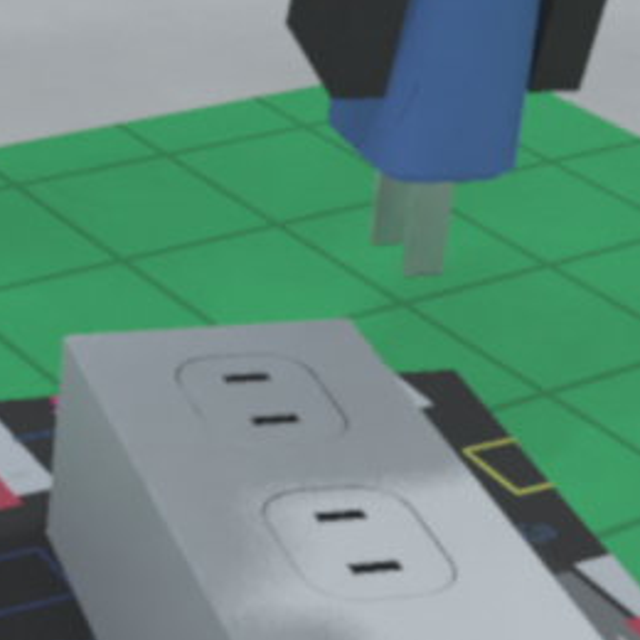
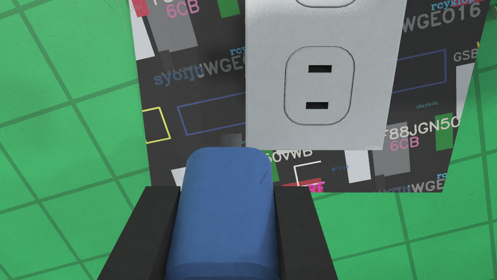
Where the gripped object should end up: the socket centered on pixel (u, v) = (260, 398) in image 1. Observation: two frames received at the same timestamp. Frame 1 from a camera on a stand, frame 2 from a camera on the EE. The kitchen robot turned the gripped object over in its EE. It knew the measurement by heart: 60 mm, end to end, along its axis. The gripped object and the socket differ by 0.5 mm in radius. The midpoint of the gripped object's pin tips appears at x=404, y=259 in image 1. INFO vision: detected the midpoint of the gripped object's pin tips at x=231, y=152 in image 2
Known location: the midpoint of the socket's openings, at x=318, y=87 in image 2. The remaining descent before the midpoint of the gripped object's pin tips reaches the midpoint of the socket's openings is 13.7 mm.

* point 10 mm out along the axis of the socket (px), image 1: x=268, y=339
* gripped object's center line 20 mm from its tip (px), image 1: x=419, y=138
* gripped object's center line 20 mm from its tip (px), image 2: x=229, y=193
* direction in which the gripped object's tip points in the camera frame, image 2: [0.00, -0.53, 0.85]
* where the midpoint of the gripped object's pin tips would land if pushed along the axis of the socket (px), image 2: x=232, y=132
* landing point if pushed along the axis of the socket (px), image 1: x=392, y=336

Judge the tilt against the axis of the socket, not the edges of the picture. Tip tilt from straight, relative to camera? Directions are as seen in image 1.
3° toward the camera.

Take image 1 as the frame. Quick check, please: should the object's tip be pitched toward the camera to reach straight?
No

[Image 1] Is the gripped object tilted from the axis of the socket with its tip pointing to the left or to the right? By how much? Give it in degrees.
right, 1 degree

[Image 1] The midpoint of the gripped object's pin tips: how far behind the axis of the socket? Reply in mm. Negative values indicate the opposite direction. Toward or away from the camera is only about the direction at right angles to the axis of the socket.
26.4

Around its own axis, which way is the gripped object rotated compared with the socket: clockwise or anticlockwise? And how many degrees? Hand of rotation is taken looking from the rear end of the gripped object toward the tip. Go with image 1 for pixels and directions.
0 degrees

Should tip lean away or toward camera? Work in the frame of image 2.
away

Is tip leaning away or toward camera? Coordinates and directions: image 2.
toward
